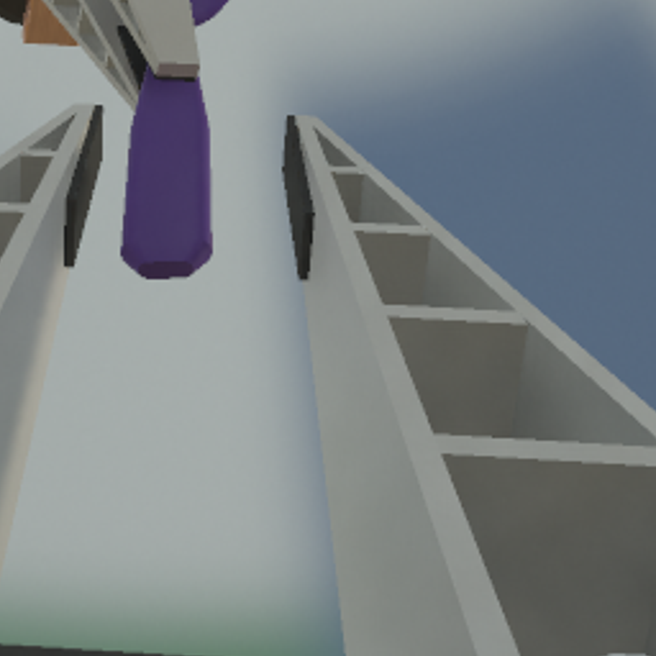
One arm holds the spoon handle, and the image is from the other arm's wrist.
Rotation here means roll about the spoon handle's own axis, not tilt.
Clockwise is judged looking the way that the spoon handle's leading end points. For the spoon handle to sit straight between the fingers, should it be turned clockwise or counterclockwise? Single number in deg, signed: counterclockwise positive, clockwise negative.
+15
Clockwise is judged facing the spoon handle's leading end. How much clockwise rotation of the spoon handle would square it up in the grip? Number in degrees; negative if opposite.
+15
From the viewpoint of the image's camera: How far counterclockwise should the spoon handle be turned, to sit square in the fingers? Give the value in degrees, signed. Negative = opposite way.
-15
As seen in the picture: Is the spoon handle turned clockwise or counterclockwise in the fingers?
Counterclockwise
